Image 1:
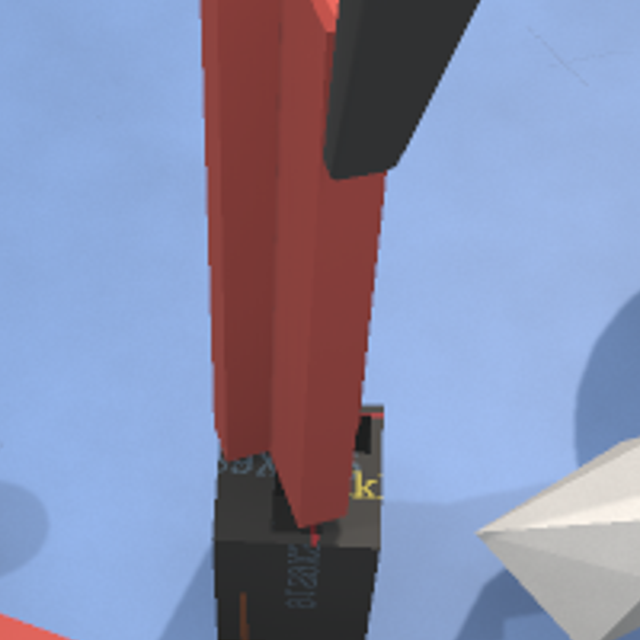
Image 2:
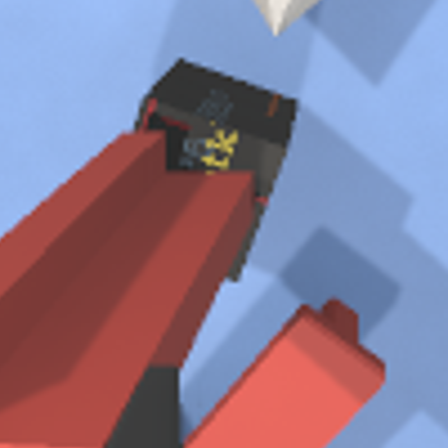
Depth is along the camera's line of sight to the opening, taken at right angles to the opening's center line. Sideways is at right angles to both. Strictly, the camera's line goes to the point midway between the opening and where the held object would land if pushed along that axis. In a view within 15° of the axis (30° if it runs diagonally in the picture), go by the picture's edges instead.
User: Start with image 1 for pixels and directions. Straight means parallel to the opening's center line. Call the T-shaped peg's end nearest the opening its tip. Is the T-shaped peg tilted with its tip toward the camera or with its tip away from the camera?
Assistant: It's tilted 3.2° with its tip toward the camera.
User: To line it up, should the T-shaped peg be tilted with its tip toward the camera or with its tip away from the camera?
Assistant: Tilt it 3.2° with its tip away from the camera.
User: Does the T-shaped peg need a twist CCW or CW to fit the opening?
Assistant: It needs a 20.4° twist CW.
